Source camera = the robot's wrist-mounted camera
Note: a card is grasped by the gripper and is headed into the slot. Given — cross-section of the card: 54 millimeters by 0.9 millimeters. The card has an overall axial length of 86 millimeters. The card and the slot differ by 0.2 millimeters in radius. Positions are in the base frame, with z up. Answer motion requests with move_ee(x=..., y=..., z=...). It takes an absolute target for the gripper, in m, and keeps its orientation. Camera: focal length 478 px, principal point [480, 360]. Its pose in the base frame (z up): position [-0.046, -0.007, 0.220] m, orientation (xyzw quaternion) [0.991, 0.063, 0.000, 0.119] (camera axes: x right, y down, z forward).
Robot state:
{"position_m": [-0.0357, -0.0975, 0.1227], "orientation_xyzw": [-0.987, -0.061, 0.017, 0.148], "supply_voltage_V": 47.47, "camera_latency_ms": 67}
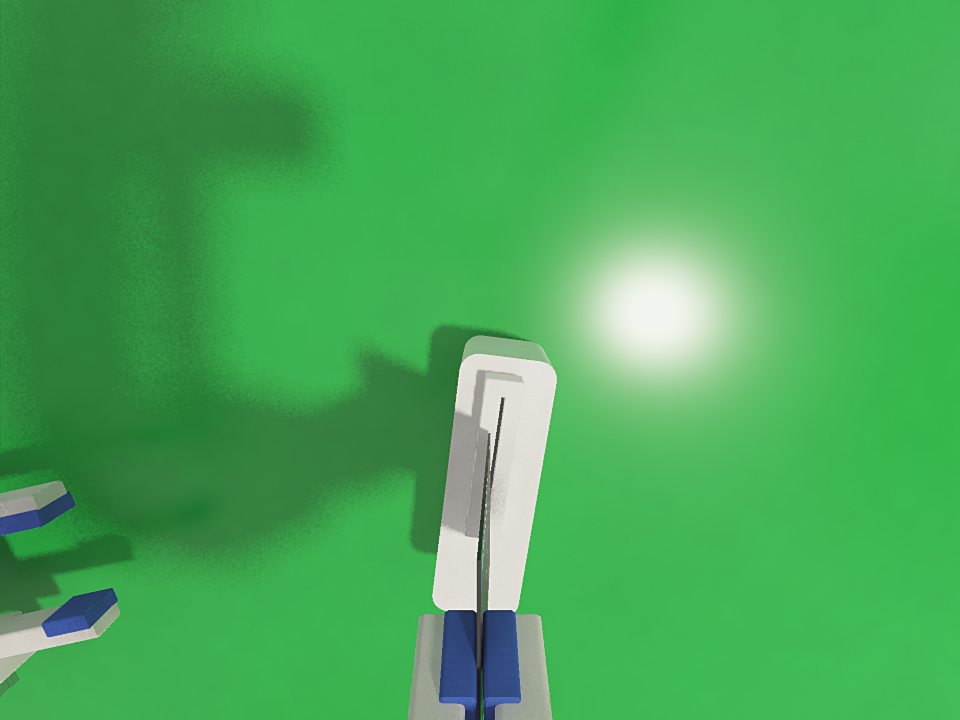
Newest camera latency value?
67 ms
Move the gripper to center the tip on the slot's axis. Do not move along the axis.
move_ee(x=-0.0357, y=-0.0839, z=0.1227)
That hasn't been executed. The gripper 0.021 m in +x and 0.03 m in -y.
move_ee(x=-0.0147, y=-0.1275, z=0.1227)
